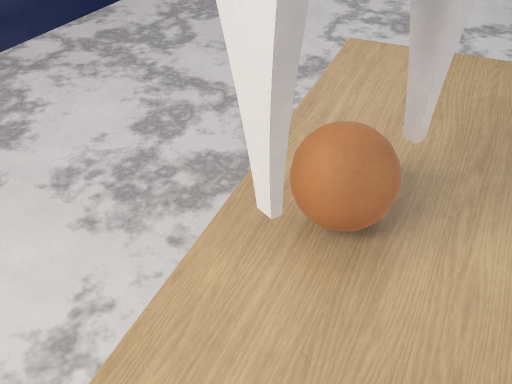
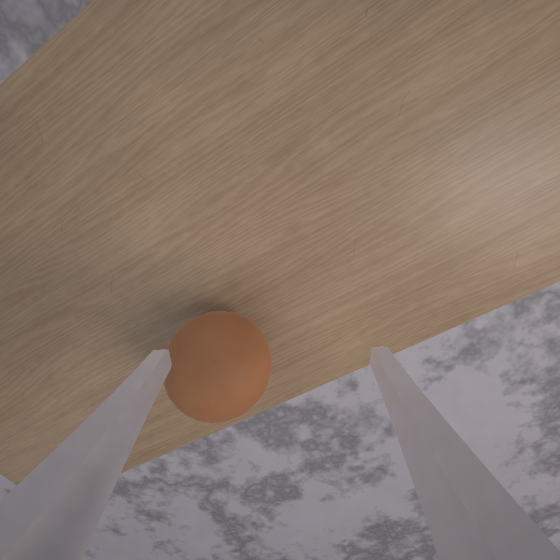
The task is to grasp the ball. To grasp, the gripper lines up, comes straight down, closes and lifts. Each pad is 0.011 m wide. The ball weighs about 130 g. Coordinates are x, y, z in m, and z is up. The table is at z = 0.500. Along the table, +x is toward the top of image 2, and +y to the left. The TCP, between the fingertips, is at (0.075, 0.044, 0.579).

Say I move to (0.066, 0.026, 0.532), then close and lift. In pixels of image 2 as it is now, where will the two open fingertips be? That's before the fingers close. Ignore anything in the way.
(224, 323) and (377, 321)

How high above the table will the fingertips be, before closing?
0.032 m

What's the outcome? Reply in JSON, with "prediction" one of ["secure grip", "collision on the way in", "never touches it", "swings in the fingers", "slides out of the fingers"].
{"prediction": "collision on the way in"}
